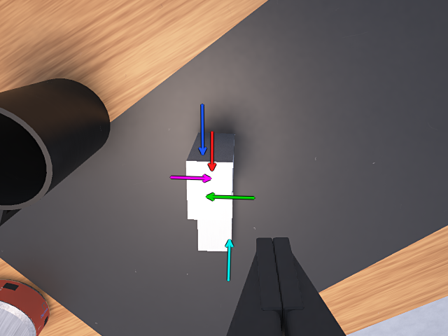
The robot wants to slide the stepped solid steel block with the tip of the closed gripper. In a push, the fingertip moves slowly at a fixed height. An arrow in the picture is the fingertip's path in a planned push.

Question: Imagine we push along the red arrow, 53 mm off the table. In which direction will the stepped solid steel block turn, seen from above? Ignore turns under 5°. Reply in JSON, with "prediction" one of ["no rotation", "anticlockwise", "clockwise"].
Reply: {"prediction": "no rotation"}

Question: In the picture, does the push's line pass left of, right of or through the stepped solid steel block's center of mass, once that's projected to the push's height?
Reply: Through it

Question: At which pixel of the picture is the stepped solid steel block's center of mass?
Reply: [213, 184]

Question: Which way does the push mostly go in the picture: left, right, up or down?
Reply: down

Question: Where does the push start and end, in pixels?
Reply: From [212, 132] to [212, 169]
